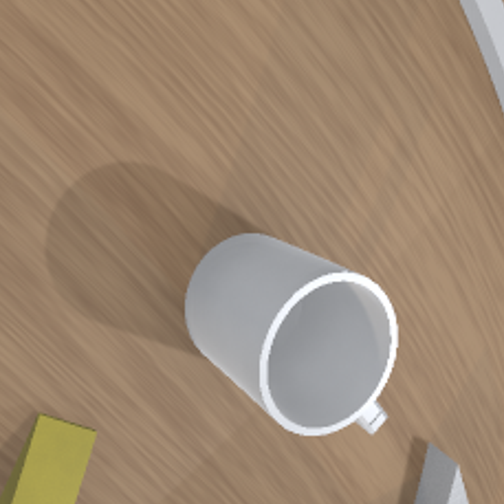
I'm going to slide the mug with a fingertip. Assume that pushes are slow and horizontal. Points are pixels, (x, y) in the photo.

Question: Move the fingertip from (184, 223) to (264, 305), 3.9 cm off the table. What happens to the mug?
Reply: It slides along with almost no turn.
